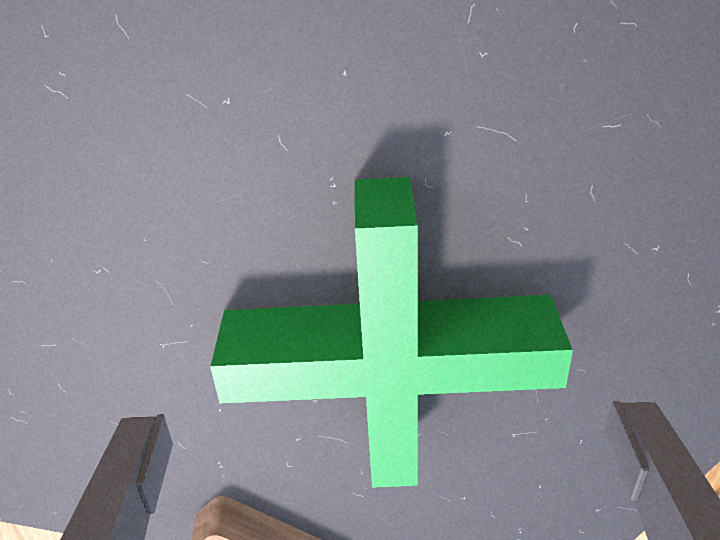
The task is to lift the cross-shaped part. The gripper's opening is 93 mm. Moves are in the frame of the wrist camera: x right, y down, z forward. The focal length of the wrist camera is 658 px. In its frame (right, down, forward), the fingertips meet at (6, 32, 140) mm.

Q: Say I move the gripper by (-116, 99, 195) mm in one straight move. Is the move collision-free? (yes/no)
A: yes

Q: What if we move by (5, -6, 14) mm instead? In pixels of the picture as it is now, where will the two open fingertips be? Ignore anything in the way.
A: (209, 387) and (608, 375)

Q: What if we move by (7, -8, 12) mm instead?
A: (215, 382) and (618, 370)

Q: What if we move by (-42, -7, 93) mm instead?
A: (126, 344) and (388, 336)
